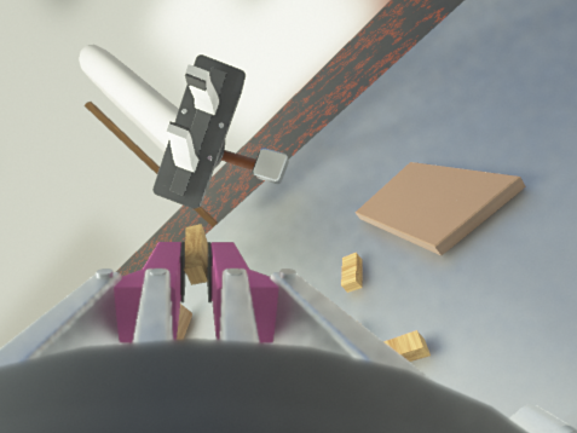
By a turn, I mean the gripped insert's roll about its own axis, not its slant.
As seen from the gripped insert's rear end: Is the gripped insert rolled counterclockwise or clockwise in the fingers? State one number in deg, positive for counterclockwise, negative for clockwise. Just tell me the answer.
16.2

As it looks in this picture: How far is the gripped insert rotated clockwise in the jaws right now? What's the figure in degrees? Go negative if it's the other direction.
-16.2

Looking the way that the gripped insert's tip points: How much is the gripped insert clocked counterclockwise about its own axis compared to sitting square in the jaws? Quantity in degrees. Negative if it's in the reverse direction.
16.2

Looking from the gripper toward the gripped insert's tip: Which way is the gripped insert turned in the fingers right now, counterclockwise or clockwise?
Counterclockwise
